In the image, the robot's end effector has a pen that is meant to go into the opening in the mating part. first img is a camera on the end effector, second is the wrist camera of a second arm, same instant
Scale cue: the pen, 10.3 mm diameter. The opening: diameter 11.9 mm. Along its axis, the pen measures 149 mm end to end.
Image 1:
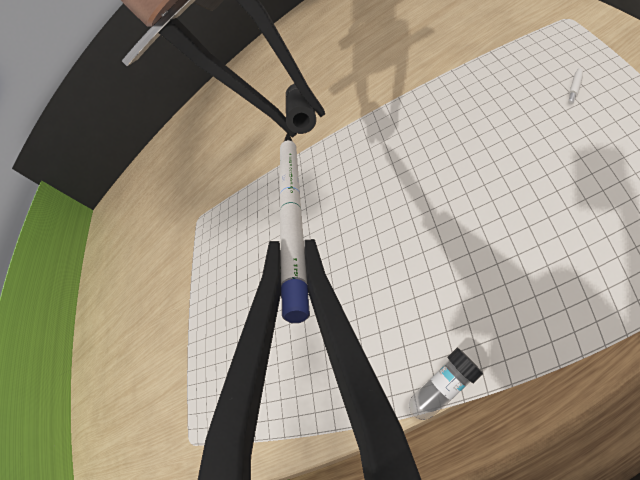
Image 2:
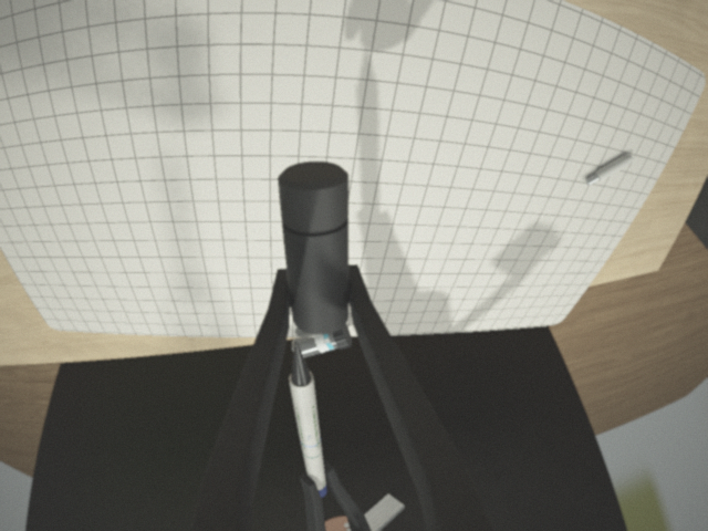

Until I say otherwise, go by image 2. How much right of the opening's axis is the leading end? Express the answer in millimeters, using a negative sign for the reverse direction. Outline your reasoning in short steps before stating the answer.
Leading end at (296, 342), opening at (320, 314)
Gap along the axis ≈ 11.4 mm
Pushed straight in, it lands at (293, 321)
Its miss has a component of 27.3 px left
Scale that way ≈ 2.66 px/mm
Offset = 27.3 / 2.66 = 10.3 mm
Answer: -10.3
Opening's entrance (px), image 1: (301, 120)
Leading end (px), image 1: (287, 132)
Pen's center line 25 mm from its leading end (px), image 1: (288, 149)
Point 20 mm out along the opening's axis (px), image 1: (302, 132)
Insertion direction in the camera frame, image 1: [-0.09, -0.68, 0.73]
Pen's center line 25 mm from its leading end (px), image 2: (301, 382)
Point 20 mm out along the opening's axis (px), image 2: (322, 350)
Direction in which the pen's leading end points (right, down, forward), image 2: [0.01, -0.82, -0.57]
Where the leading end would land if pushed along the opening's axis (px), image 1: (287, 125)
